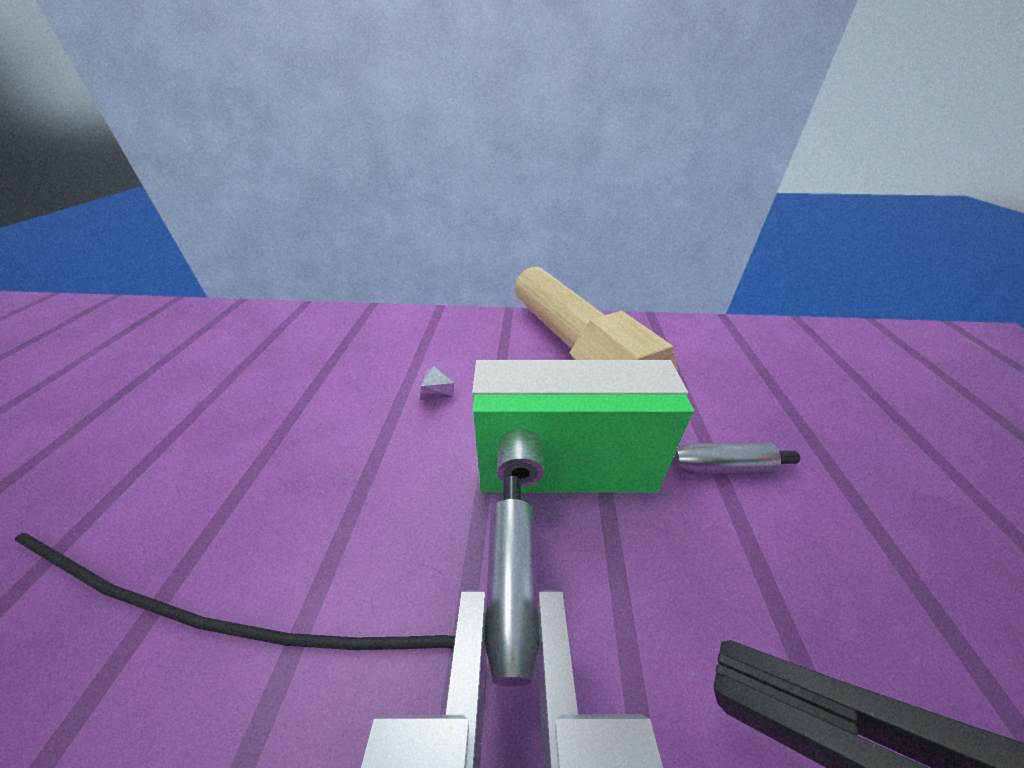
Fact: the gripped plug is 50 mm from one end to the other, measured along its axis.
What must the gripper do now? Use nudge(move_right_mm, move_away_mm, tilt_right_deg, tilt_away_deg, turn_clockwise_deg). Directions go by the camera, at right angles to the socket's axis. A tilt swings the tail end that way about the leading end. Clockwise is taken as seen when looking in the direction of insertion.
nudge(2.7, 0.4, 0, 0, 0)

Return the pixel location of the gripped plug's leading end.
[511, 479]

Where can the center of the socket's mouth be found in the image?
[520, 473]

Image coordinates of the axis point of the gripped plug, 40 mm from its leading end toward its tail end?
[511, 626]

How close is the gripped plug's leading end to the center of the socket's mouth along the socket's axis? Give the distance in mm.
2.5 mm

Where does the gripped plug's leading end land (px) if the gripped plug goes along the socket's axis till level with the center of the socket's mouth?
[511, 472]

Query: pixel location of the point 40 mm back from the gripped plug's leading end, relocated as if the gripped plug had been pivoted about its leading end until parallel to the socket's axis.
[512, 627]

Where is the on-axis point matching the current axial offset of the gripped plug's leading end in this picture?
[520, 479]
